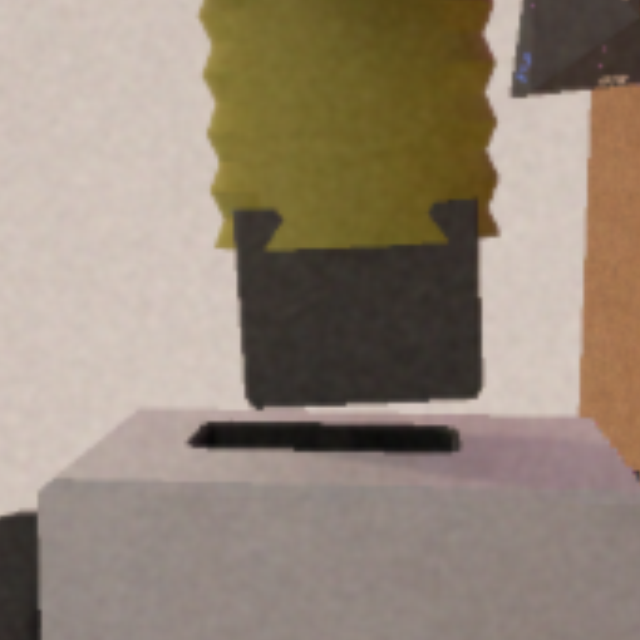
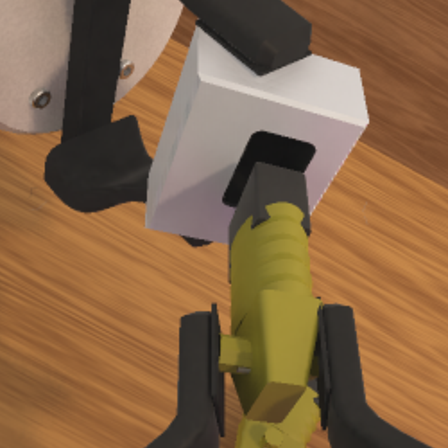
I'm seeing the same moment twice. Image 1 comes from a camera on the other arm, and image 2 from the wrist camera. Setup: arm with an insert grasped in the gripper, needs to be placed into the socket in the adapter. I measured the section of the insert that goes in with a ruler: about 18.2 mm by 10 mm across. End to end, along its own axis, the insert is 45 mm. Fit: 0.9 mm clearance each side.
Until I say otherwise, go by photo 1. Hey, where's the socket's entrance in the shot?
(327, 436)
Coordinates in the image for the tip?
(365, 393)
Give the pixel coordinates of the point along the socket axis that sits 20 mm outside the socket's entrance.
(329, 179)
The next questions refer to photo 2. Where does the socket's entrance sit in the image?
(267, 176)
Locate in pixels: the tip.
(265, 199)
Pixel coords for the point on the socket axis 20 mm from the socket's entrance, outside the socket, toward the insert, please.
(272, 258)
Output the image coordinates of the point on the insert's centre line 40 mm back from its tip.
(273, 377)
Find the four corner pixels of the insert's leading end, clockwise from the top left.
(256, 160), (304, 173), (274, 234), (229, 224)
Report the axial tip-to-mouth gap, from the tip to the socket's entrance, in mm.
3.4 mm
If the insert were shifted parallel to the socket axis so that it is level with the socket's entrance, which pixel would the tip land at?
(264, 187)
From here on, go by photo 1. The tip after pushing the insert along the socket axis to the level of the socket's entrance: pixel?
(364, 435)
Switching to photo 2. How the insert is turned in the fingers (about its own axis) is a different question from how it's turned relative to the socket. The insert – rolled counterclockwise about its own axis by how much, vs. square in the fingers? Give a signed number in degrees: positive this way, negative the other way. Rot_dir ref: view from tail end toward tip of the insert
-21
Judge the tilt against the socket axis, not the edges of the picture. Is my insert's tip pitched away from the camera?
Yes.
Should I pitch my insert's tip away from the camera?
No.
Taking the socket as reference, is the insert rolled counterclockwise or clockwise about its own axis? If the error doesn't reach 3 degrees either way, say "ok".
ok
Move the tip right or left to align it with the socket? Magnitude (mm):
right, 0.6 mm
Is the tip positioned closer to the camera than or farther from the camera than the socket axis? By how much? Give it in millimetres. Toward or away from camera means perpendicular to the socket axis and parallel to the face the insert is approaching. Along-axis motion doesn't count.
farther, 2.9 mm
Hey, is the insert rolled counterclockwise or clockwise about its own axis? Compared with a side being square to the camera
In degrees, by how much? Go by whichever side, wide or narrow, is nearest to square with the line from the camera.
clockwise, 21 degrees
